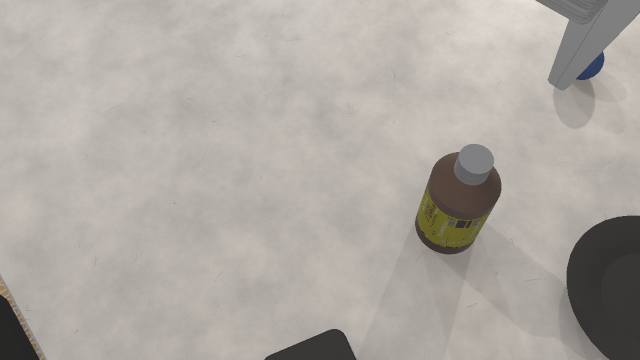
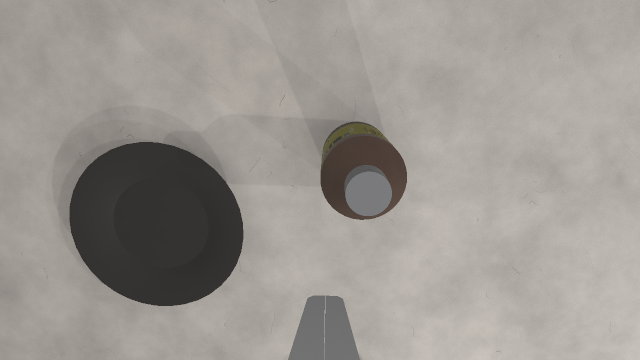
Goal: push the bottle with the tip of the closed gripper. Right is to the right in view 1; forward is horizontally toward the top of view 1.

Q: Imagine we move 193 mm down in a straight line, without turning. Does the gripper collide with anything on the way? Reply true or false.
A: true
